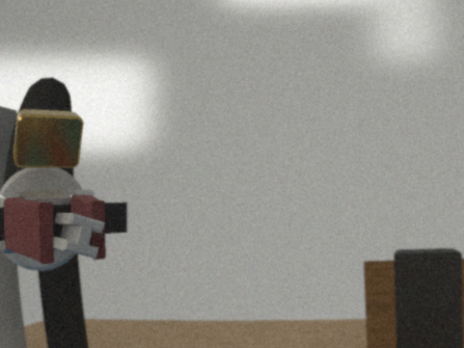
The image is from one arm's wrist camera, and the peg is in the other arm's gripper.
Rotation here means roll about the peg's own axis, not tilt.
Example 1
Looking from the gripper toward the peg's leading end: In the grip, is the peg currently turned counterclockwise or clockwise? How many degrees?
17° counterclockwise

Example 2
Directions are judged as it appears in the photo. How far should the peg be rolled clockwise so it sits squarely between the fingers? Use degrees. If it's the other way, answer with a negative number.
-17

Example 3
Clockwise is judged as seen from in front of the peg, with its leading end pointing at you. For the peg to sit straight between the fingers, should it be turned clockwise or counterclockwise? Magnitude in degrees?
17° counterclockwise

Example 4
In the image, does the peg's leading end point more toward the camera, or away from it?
toward
